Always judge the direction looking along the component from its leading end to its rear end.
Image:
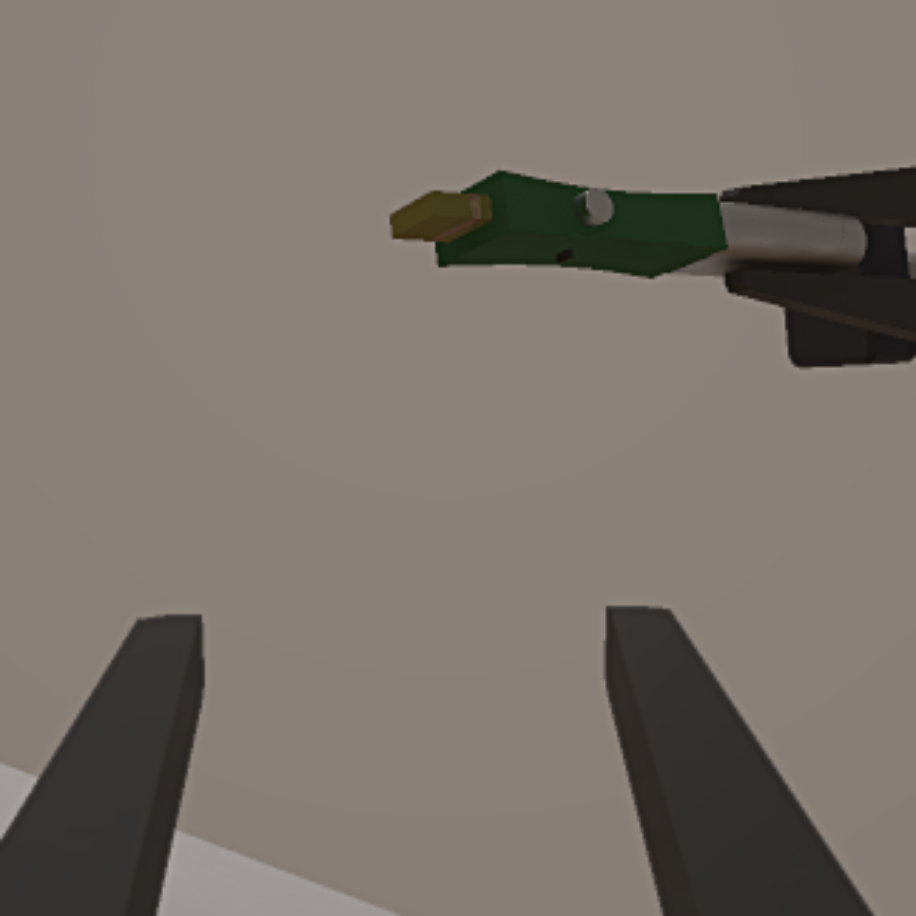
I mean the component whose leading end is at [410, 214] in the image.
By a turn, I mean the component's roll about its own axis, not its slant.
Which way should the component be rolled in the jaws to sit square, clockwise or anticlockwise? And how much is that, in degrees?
Clockwise, 10 degrees

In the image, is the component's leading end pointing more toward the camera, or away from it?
Toward

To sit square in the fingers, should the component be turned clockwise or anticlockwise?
Clockwise
